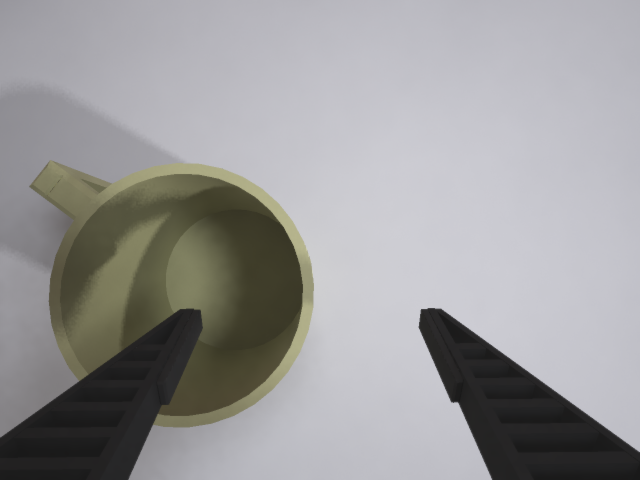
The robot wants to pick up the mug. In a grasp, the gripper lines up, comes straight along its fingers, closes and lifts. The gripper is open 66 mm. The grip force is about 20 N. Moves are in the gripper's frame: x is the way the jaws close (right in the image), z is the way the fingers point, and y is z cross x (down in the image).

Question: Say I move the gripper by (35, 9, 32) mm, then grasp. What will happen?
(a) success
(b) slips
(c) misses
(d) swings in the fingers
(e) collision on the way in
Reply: e

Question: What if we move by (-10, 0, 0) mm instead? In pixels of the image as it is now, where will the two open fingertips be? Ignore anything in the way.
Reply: (167, 318) and (385, 317)

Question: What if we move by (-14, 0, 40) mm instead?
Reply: (194, 260) and (359, 260)
